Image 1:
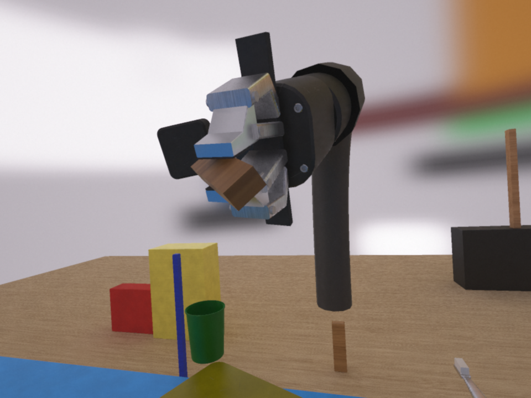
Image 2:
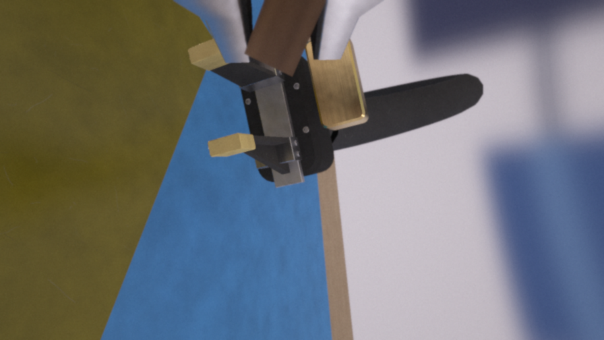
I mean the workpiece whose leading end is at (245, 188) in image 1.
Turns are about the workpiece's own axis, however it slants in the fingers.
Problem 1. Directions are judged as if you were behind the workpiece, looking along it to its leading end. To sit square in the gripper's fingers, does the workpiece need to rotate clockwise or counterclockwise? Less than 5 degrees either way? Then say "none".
counterclockwise
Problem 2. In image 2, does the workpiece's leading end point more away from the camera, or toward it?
away
